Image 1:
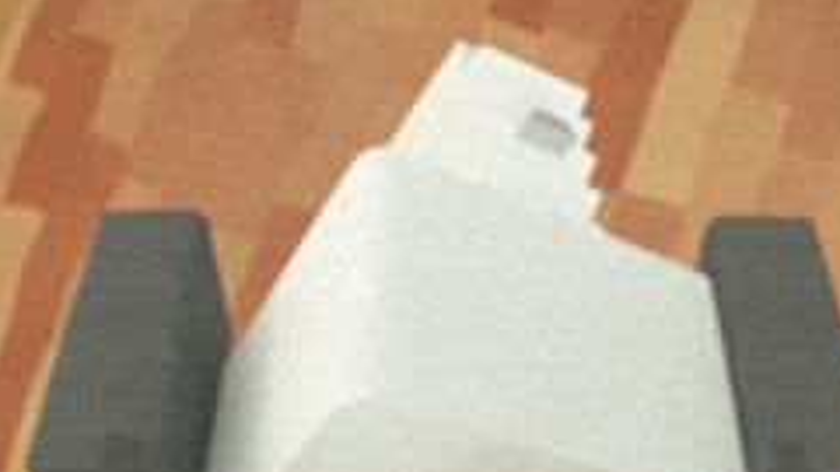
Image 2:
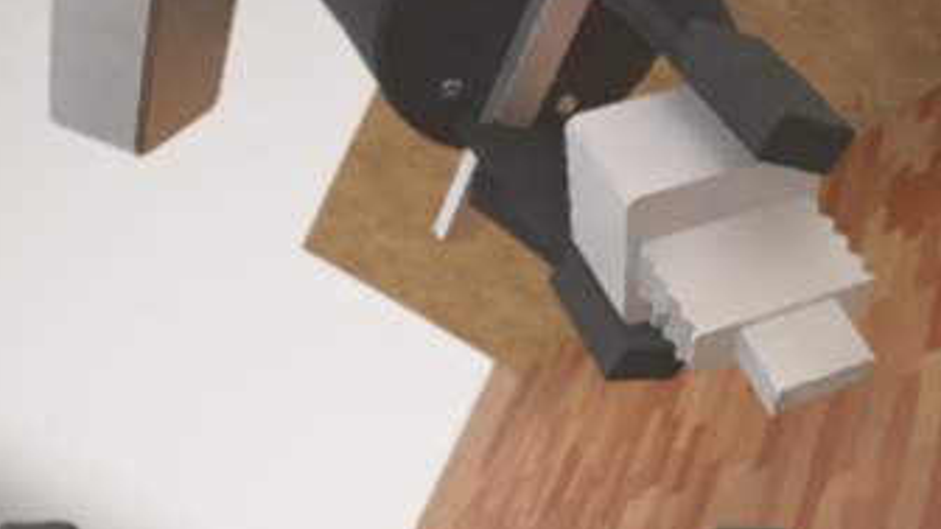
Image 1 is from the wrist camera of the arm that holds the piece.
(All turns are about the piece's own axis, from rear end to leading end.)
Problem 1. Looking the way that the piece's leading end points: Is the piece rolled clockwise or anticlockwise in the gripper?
Clockwise
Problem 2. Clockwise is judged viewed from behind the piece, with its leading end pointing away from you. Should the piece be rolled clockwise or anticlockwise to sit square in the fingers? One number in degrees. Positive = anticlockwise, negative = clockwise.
28
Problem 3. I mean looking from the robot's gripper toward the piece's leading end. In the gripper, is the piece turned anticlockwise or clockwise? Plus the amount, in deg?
28° clockwise
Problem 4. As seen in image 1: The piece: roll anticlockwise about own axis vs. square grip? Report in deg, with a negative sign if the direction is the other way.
-28
